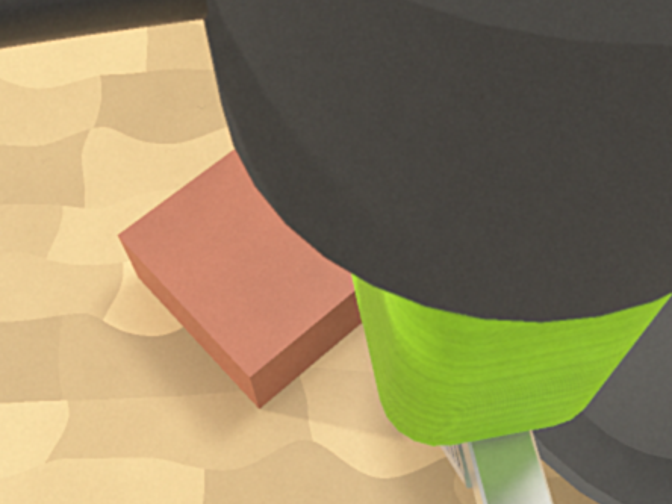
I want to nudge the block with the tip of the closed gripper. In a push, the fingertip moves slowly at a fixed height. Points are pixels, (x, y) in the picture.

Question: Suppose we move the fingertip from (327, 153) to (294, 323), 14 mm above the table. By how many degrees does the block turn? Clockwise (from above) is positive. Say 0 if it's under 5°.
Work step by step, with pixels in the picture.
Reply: In the picture, it goes mostly down.
The center of mass is at (254, 272).
The push's line passes right of the center of mass.
Pushing down, right of the center of mass, turns it clockwise.
Answer: 32
